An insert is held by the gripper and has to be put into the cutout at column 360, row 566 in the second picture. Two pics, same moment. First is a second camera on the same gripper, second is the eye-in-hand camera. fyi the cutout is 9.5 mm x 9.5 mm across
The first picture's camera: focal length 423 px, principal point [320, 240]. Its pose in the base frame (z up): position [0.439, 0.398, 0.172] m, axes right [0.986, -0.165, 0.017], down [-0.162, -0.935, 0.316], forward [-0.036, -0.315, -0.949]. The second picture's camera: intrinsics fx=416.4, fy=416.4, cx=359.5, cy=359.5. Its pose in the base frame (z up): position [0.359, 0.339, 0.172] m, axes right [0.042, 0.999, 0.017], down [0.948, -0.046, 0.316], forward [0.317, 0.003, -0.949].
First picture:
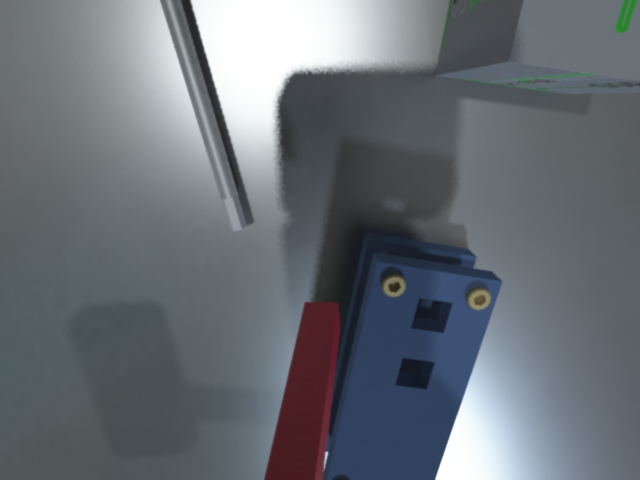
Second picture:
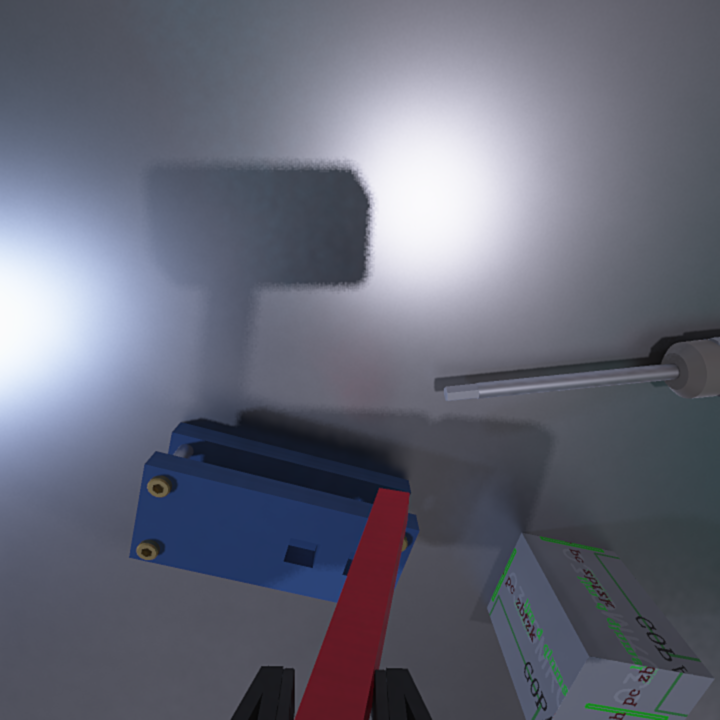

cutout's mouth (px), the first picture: [431, 315]
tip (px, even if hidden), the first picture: [322, 313]
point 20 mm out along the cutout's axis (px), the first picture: [454, 357]
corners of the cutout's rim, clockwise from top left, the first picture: [419, 297], [452, 303], [443, 333], [410, 328]
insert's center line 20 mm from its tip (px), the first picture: [312, 376]
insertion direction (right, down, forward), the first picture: [-0.02, -0.32, 0.95]
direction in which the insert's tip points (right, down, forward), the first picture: [0.12, -0.54, 0.84]
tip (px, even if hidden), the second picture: [393, 503]
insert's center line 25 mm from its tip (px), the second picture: [378, 559]
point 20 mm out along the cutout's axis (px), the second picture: [362, 625]
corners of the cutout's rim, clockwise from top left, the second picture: [350, 551], [379, 558], [370, 581], [342, 574]
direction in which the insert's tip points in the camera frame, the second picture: [0.21, -0.15, 0.97]
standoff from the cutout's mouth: 8 mm
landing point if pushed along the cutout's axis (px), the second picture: [391, 486]
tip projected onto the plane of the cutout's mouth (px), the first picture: [322, 299]
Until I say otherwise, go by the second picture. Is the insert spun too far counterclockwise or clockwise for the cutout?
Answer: Counterclockwise
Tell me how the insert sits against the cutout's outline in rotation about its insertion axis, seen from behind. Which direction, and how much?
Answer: Counterclockwise, 14.2 degrees
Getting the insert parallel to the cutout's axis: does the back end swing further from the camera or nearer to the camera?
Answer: further
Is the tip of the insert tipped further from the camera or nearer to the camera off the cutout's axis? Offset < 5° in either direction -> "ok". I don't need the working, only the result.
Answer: further
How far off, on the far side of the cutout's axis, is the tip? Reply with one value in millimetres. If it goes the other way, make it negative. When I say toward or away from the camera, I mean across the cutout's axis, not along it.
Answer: -29
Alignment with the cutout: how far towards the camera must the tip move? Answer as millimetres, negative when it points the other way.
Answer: -29
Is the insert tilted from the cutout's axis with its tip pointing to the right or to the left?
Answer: right
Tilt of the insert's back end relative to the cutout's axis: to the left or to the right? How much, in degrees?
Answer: left, 12.3°
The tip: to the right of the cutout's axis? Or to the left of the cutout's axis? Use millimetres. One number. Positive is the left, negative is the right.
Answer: -11
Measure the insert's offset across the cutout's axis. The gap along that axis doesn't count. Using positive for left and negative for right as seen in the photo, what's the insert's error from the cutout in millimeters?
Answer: -11 mm
